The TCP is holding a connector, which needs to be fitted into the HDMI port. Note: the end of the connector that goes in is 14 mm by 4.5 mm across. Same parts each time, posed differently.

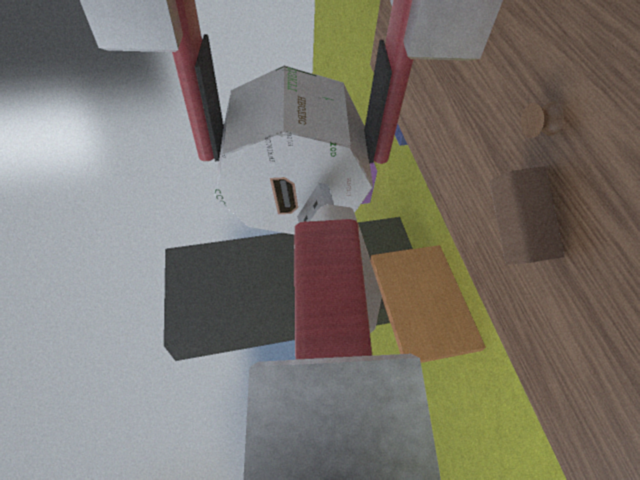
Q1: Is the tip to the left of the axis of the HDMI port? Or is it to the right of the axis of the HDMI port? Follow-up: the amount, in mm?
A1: 7.8 mm right

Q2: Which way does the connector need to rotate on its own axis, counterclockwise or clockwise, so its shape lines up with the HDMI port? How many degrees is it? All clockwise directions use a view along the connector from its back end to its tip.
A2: 29 deg counterclockwise

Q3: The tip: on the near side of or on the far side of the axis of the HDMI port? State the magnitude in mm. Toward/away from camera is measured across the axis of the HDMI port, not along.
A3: 0.2 mm to the far side

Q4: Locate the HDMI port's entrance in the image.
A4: (285, 196)

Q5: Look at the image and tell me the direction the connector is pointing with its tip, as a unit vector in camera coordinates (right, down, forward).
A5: [-0.21, -0.82, 0.52]

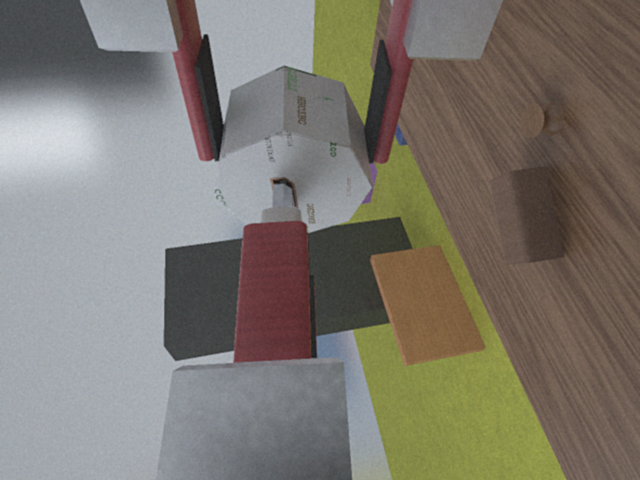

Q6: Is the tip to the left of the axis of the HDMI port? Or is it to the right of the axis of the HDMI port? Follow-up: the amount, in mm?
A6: 0.0 mm

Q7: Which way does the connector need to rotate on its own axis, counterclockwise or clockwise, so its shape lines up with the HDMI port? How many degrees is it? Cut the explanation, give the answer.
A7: 0 deg

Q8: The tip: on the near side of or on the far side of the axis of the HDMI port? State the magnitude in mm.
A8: 0.0 mm

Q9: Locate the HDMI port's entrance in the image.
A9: (285, 196)

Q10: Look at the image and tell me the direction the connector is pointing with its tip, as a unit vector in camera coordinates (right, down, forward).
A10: [-0.04, -0.84, 0.53]

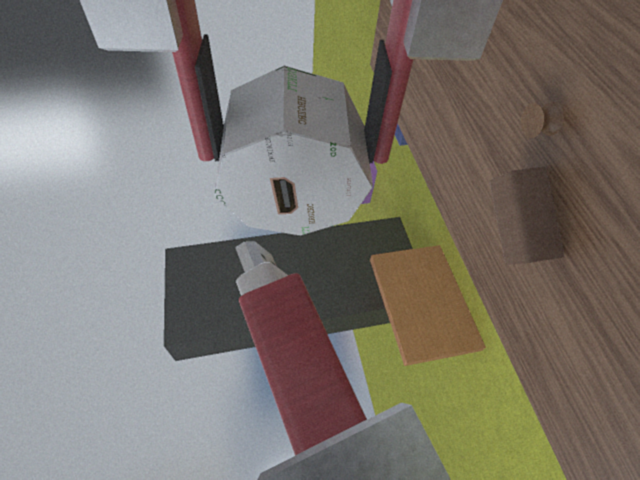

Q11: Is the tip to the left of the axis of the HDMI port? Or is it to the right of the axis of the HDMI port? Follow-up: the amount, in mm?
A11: 7.3 mm left

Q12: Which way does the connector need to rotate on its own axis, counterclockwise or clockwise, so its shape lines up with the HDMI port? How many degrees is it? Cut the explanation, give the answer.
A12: 18 deg clockwise

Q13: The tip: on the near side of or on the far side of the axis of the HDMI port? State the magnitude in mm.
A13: 6.5 mm to the far side

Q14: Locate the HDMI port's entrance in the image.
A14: (285, 196)

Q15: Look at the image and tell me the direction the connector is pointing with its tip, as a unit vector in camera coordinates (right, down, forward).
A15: [-0.40, -0.78, 0.48]

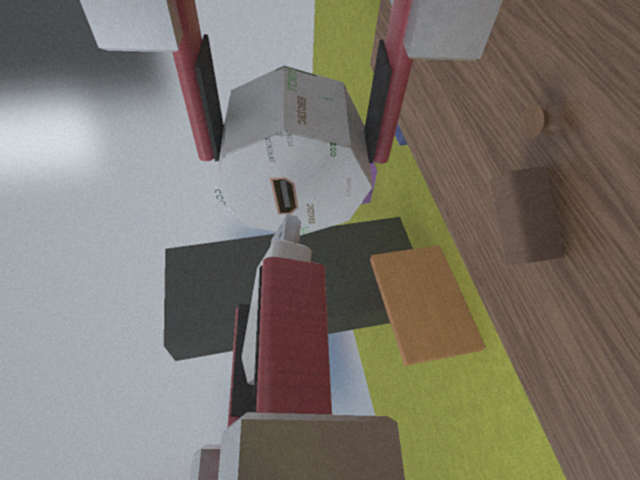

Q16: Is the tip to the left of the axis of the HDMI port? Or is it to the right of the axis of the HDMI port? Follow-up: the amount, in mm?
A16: 0.6 mm right

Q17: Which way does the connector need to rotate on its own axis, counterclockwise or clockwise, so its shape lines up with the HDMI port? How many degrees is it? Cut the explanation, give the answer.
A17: 24 deg counterclockwise

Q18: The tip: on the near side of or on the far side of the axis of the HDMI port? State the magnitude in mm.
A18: 3.2 mm to the far side

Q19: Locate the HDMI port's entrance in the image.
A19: (285, 196)

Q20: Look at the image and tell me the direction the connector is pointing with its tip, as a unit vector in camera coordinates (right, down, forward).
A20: [0.08, -0.86, 0.51]

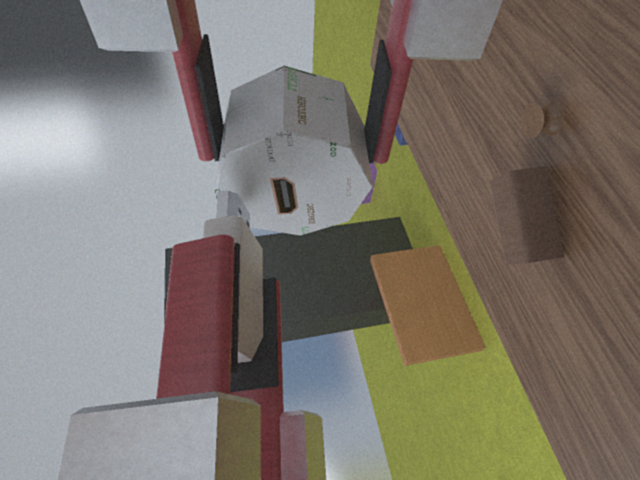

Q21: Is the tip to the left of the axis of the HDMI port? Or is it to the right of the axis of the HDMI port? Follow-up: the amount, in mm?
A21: 12.8 mm left

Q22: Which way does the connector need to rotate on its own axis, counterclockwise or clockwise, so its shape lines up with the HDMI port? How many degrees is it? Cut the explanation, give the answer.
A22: 7 deg clockwise

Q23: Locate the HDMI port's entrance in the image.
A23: (285, 196)

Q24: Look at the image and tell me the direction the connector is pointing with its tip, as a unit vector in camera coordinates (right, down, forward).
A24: [-0.07, -0.88, 0.47]

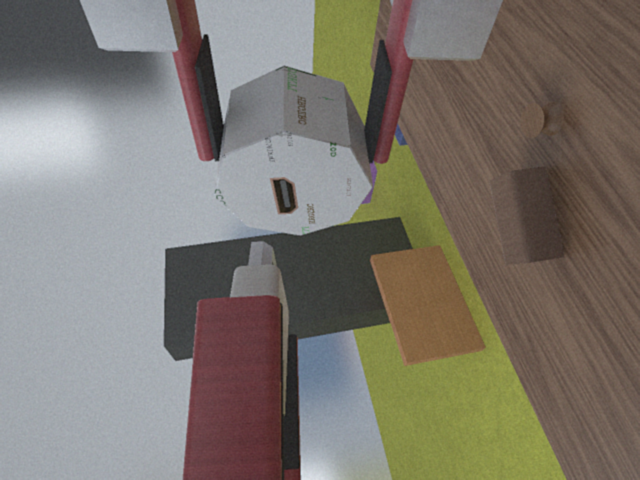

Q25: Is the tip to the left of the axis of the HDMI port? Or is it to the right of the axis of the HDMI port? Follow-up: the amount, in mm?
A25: 4.4 mm left

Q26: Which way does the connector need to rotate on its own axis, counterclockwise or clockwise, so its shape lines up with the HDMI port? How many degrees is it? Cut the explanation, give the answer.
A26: 0 deg

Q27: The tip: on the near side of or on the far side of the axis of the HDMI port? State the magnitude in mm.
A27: 1.1 mm to the near side

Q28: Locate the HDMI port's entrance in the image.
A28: (285, 196)

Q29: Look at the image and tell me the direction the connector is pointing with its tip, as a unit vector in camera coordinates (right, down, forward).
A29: [-0.02, -0.72, 0.70]
